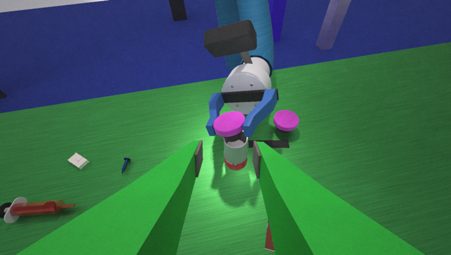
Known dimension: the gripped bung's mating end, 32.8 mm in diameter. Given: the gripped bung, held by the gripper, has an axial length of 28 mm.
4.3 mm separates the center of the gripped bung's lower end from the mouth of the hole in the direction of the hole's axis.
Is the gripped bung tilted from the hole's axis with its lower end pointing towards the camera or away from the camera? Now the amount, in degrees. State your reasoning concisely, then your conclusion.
Lower end at (233, 135)
20 mm back along its center line: (230, 125)
If it were straight, that would be at (233, 126)
The difference has a component of 2.3 px away from the camera
At about 0.54 px/mm, that's 2.3 / 0.54 = 4.3 mm
Its tail end leans asin(4.3 / 20) = 12° that way, so its lower end points towards the camera
Final answer: 12° towards

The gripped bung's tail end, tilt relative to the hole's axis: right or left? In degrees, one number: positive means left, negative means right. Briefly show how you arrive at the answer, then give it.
Lower end at (233, 135)
20 mm back along its center line: (230, 125)
If it were straight, that would be at (233, 126)
The difference has a component of 3.1 px left
At about 0.71 px/mm, that's 3.1 / 0.71 = 4.4 mm
Its tail end leans asin(4.4 / 20) = 13° that way, so its lower end points right
Final answer: 13
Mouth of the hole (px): (235, 137)
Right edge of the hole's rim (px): (246, 137)
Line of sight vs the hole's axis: 36°
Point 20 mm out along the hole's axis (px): (235, 129)
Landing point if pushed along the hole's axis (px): (233, 137)
